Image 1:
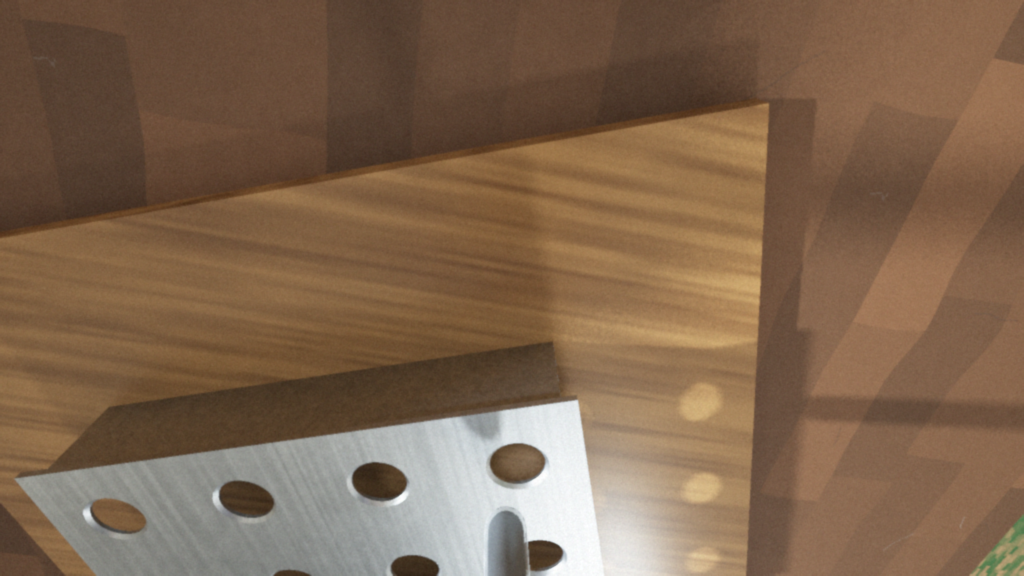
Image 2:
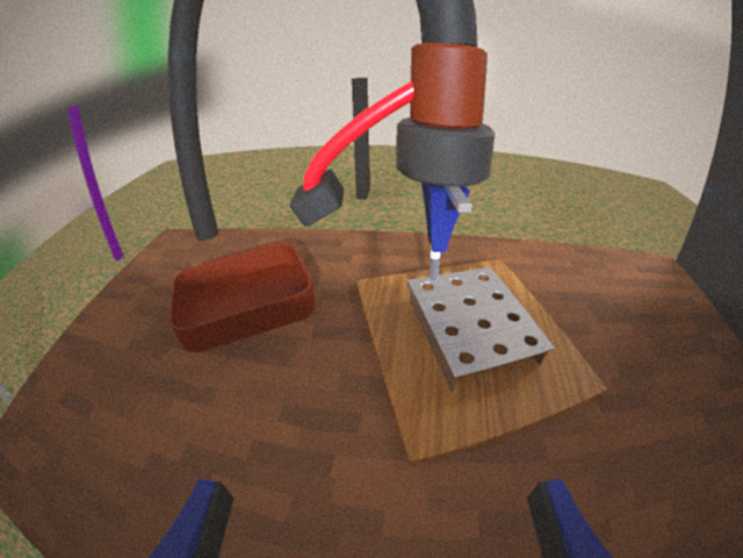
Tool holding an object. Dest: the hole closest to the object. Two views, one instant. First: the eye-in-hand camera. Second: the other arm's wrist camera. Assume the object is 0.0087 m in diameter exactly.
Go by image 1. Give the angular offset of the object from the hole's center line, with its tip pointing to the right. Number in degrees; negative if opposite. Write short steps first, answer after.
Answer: Tip at (505, 511)
10 mm back along its center line: (506, 553)
If it were straight, that would be at (505, 554)
The difference has a component of 1.2 px to the right
At about 5.09 px/mm, that's 1.2 / 5.09 = 0.2 mm
Its tail end leans asin(0.2 / 10) = 1° that way, so its tip points to the left
Answer: -1
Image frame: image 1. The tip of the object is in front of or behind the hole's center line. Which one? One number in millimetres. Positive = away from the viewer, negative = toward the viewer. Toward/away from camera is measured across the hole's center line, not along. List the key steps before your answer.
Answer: Image 1: tip at (505, 511), hole at (517, 466)
Image 2: tip at (433, 281), hole at (427, 286)
Let g be the gap along the axis, d the offset away from image 1's camera, and s the offset to the right in image 1
s ≈ -2.7 mm
In image 1 it looks 9.0 mm out along the axis: 0.72 g + 0.69 d + 0.01 s = 9.0
In image 2 it looks 5.3 mm across the axis (right is positive): 0.97 d - 0.23 s = 5.3
Solving: g = 7.9 mm, d = 4.8 mm
Answer: 4.8
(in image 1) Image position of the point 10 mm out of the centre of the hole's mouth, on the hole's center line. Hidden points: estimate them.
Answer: (518, 504)
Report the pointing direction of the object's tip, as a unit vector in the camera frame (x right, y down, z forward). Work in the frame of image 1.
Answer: [-0.03, -0.45, 0.89]
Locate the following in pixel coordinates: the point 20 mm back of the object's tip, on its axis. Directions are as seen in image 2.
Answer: (434, 264)
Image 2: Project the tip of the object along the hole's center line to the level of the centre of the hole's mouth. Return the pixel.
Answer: (432, 287)
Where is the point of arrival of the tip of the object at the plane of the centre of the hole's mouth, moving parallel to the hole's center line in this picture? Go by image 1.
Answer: (505, 482)
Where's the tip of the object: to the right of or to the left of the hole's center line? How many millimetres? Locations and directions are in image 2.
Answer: right, 5.3 mm
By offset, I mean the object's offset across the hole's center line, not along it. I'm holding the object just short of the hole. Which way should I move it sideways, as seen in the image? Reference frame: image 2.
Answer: Left.
